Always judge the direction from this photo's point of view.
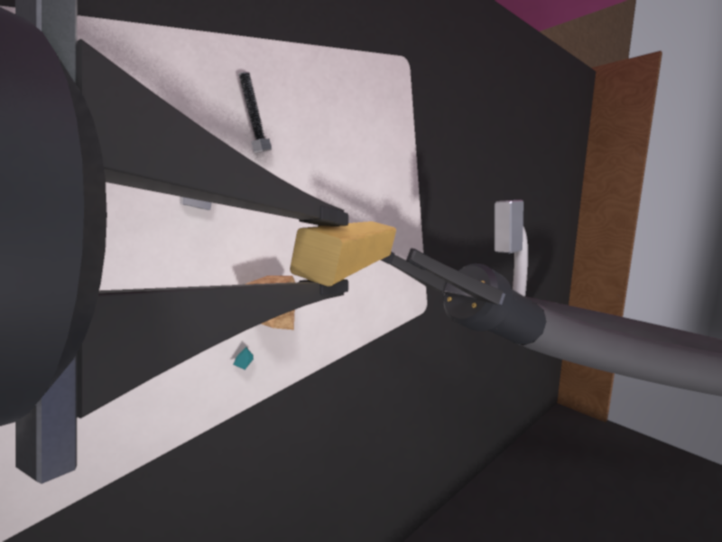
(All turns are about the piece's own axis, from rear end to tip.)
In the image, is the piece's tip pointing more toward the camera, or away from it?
away
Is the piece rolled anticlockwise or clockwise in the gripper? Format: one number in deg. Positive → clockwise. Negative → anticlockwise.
+17
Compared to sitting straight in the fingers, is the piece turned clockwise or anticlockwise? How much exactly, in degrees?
17 degrees clockwise
